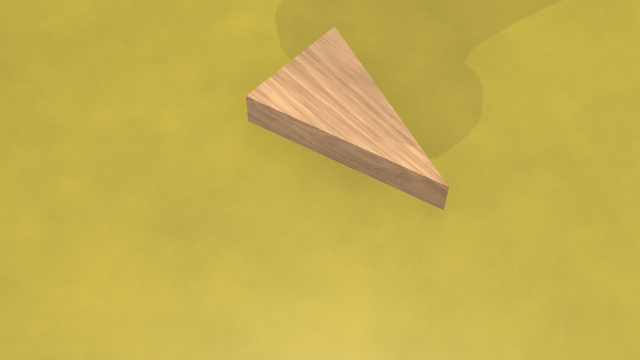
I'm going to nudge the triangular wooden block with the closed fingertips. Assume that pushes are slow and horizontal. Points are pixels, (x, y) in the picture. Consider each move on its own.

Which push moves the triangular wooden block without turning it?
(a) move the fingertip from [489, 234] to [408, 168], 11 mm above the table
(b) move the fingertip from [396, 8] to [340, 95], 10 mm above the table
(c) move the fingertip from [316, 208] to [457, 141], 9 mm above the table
(a)
